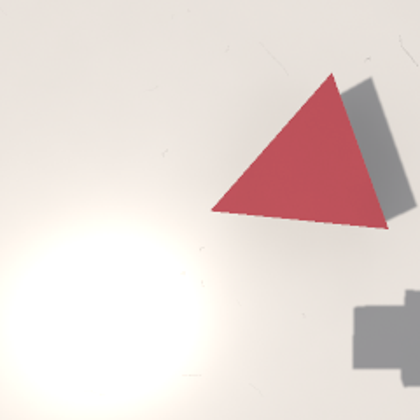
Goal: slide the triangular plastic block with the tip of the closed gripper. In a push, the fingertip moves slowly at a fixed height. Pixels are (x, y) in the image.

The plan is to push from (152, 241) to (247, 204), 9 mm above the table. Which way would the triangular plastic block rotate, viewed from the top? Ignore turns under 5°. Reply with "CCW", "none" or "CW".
none
